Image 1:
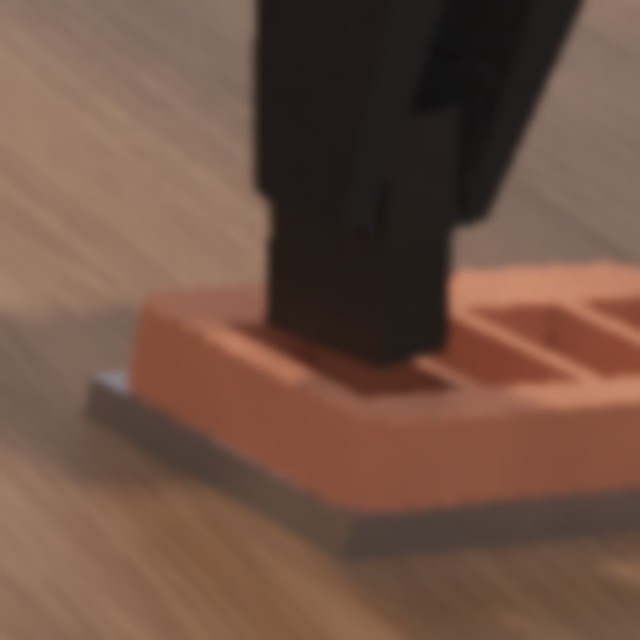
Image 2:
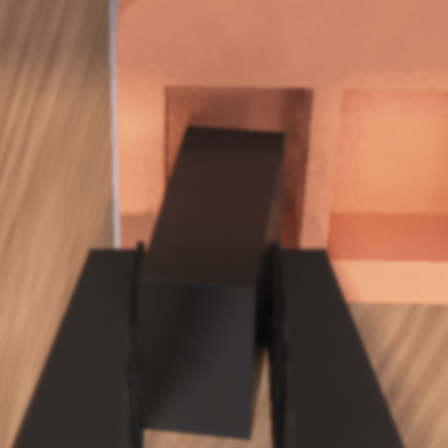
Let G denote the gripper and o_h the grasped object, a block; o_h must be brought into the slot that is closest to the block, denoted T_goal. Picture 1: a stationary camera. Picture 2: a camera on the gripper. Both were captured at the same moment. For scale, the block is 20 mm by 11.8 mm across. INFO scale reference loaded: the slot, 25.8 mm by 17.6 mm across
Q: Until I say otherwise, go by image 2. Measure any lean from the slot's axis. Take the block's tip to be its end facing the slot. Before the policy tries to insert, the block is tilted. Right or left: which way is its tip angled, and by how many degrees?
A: Right, 8 degrees

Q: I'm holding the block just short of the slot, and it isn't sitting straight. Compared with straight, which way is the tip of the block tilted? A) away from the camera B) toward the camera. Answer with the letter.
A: A

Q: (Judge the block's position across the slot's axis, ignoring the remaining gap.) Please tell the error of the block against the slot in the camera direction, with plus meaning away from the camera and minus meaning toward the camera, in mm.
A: +1 mm

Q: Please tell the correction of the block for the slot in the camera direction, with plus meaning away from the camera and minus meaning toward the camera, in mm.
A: -1 mm
